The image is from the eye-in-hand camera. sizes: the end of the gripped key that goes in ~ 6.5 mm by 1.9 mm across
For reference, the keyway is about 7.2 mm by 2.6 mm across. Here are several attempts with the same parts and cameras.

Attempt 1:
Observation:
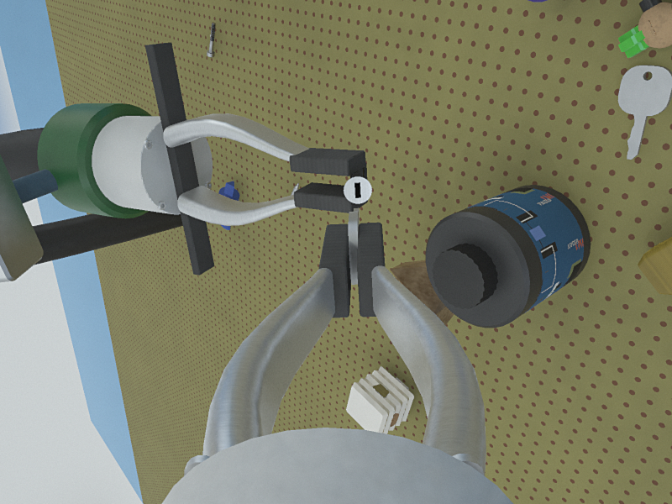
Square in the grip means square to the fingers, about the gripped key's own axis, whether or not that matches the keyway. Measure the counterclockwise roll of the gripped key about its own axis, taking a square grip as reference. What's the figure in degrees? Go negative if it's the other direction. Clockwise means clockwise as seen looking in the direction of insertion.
0
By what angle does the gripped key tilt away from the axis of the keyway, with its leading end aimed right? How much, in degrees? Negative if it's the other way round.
0
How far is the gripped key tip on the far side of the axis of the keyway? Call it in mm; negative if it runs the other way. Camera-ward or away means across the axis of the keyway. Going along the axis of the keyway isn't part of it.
0.0
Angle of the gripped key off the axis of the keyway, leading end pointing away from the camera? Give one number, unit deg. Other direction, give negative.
0
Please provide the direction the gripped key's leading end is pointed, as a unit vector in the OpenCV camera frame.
[0.06, -0.42, 0.90]
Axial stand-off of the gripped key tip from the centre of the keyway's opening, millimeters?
29.1 mm

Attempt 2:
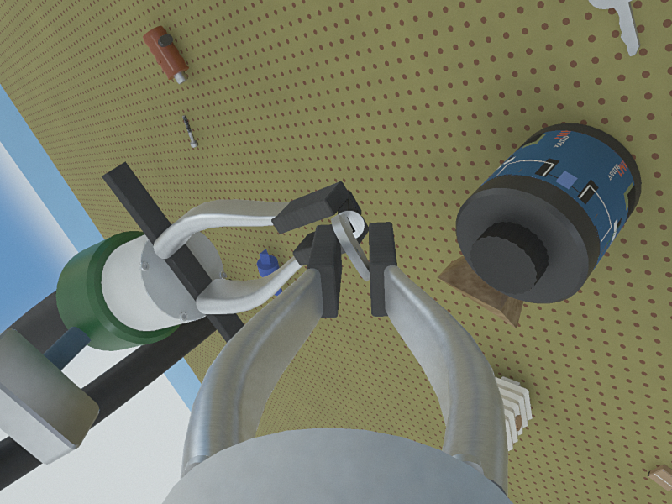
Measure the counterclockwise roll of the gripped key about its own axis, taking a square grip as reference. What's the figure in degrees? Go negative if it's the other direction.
27
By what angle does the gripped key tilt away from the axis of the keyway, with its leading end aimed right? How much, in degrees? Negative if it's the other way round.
-4
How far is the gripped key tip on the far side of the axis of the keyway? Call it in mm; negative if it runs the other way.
-3.2
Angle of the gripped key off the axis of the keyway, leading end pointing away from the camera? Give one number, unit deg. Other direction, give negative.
3
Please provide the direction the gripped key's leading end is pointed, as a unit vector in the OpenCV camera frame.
[-0.05, -0.35, 0.93]
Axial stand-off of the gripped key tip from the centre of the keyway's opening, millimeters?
1.2 mm

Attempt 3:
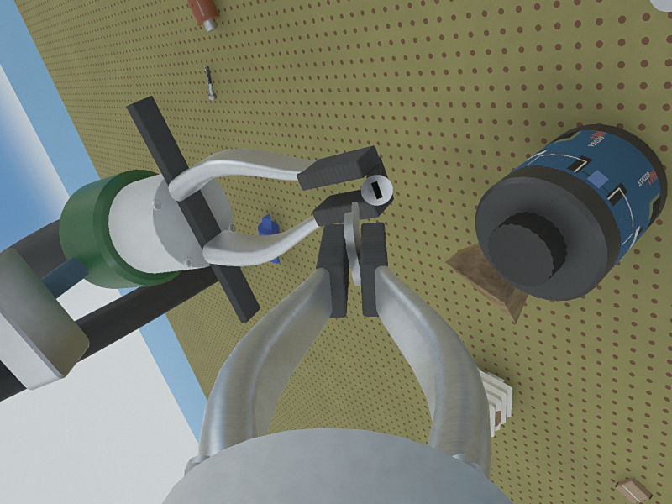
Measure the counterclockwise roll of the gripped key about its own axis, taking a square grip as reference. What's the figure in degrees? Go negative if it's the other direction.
8
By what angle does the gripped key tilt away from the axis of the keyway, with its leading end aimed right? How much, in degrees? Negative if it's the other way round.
0
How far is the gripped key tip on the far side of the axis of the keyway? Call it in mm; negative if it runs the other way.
5.0
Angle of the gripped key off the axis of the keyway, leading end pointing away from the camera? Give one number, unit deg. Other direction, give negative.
-6
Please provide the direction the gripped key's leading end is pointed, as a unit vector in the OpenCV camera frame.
[0.05, -0.51, 0.86]
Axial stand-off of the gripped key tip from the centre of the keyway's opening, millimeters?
4.3 mm

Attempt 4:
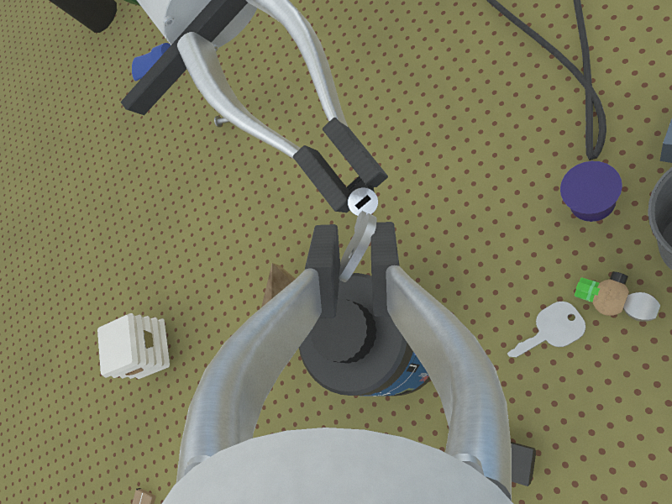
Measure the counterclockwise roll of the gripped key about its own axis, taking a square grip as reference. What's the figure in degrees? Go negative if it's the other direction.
-31
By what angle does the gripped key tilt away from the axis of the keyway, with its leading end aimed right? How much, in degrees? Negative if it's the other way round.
4
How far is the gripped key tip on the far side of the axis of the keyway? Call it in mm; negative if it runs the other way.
1.1
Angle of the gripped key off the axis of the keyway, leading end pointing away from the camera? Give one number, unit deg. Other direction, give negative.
1
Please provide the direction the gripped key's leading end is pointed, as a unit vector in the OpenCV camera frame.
[0.10, -0.39, 0.92]
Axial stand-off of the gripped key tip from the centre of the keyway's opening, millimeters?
14.1 mm

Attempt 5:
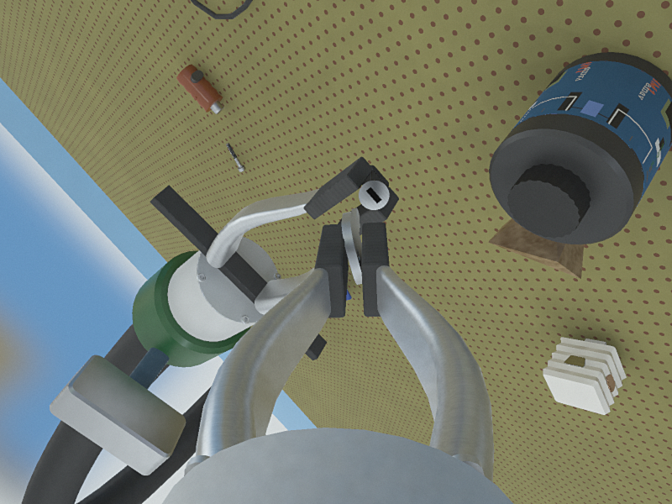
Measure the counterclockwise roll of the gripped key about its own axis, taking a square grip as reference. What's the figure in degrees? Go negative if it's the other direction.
11
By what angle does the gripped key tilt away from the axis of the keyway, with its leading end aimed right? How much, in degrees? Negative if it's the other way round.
-2
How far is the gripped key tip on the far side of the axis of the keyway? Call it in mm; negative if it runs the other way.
4.7
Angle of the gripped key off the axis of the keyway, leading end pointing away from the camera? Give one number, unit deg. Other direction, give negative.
-3
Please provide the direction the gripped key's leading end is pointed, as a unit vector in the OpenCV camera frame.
[0.06, -0.42, 0.90]
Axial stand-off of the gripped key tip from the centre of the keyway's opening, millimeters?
11.1 mm

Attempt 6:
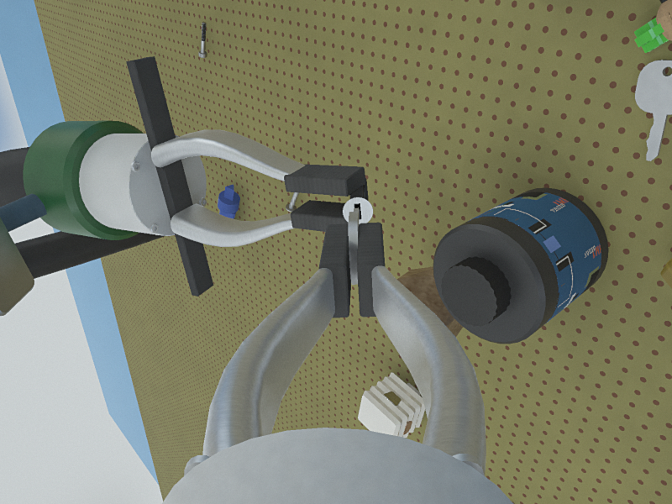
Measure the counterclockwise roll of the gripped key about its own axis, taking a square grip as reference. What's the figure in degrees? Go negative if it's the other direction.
0
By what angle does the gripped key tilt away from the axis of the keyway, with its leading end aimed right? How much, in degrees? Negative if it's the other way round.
0
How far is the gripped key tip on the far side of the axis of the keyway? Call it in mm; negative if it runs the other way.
-3.5
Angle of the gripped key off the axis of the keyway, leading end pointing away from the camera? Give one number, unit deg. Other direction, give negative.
2
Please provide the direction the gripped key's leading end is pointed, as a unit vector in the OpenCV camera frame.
[0.06, -0.42, 0.90]
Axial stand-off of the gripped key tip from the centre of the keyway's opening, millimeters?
10.5 mm
